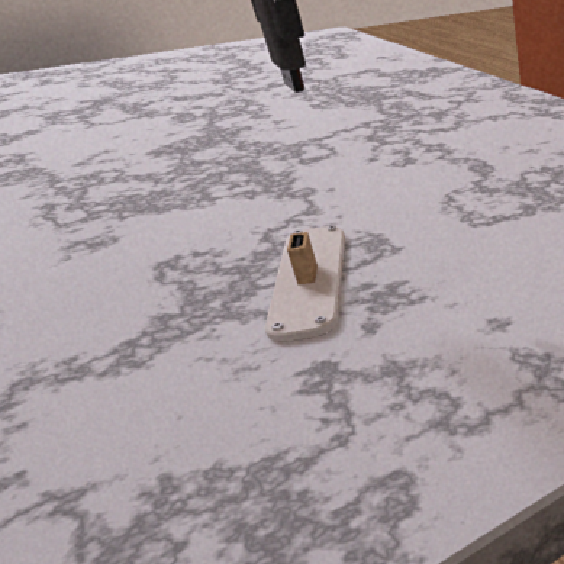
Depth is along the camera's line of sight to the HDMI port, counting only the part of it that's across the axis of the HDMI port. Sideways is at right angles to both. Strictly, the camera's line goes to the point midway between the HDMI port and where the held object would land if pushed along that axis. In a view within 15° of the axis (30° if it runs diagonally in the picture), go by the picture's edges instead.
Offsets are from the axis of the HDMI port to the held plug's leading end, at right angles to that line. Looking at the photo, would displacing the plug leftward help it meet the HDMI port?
Yes
